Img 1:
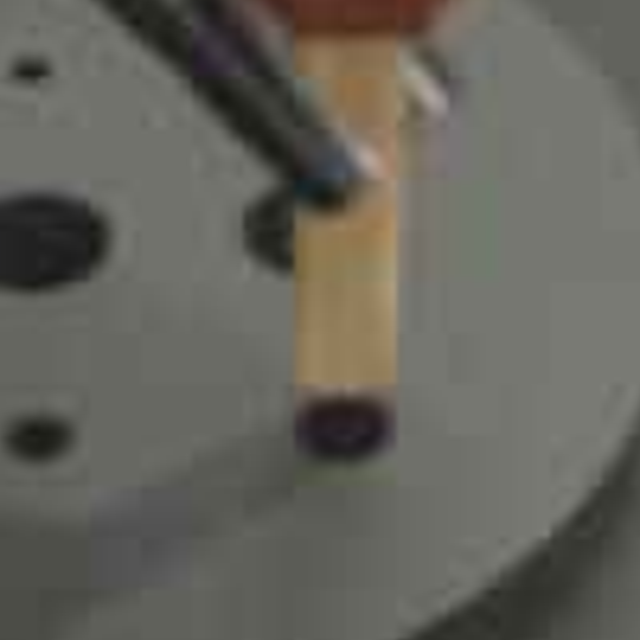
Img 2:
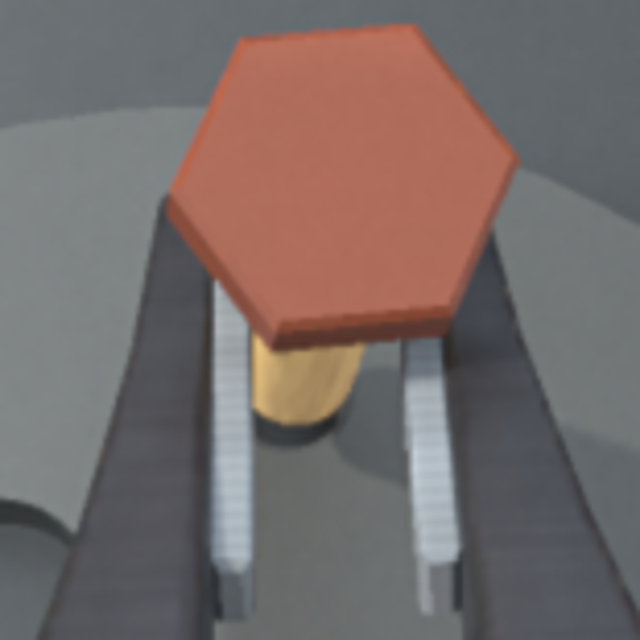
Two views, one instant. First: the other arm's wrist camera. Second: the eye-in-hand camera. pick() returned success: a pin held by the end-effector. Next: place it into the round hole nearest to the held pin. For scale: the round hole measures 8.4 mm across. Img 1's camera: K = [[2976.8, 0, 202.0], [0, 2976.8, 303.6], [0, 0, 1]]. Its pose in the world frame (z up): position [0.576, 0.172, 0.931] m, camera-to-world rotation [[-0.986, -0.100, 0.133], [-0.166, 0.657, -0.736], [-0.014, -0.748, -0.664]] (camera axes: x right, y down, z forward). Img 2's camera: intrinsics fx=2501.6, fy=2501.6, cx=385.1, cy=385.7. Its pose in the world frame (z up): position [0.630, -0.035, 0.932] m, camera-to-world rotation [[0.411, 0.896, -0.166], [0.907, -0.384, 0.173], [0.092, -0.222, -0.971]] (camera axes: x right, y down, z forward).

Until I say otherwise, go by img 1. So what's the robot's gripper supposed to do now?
It's lined up and straight, so slide it straight in.
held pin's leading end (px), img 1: (343, 360)
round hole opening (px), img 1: (341, 424)
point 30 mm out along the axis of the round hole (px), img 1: (348, 147)
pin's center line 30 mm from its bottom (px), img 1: (349, 73)
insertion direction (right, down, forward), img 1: [0.01, 0.75, 0.66]
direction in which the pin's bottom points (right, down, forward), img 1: [0.02, 0.75, 0.67]
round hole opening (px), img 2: (290, 389)
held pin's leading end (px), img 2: (295, 366)
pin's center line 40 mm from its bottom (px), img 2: (340, 197)
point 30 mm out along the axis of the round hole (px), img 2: (317, 280)
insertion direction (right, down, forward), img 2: [-0.09, 0.22, 0.97]
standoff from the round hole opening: 7 mm
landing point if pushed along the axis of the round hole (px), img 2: (289, 389)
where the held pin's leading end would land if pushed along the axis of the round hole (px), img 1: (342, 423)
